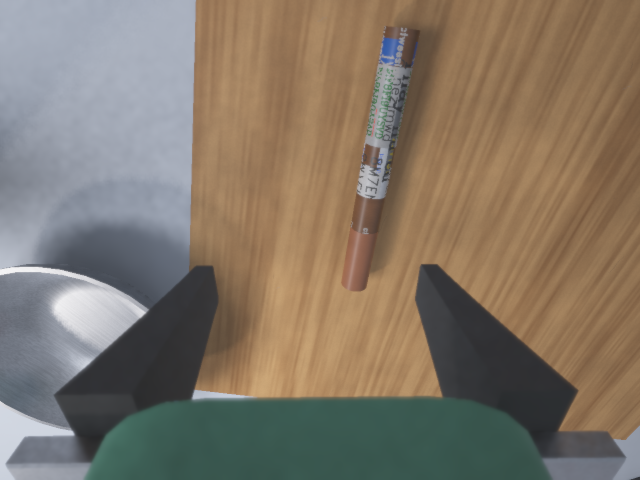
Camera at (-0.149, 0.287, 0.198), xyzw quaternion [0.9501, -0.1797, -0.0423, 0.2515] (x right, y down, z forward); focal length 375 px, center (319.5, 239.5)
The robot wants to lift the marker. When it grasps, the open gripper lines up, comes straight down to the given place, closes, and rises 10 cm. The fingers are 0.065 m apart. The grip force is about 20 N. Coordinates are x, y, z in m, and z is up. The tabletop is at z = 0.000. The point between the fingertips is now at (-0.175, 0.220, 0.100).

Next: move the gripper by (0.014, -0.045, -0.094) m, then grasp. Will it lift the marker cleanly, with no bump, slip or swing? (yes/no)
yes

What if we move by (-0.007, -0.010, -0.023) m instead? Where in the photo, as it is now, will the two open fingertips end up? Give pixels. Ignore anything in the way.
(226, 271) and (392, 270)
